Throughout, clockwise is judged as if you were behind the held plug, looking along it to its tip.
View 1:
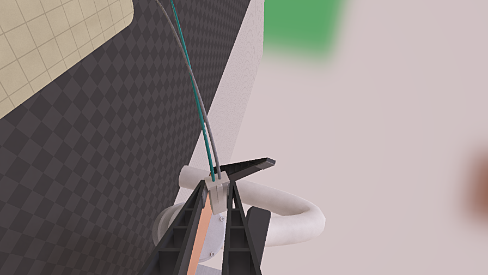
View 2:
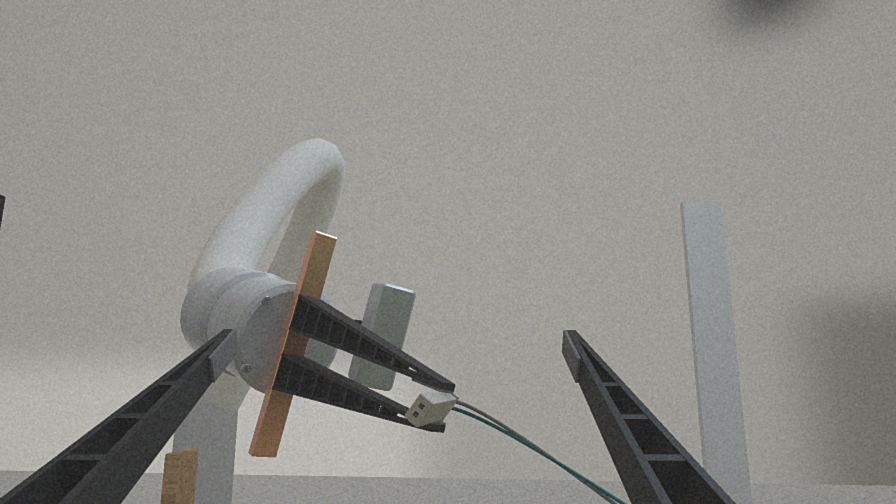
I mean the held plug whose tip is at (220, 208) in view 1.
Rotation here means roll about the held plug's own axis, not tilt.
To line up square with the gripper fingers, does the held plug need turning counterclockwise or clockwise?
clockwise
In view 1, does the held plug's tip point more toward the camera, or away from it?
away
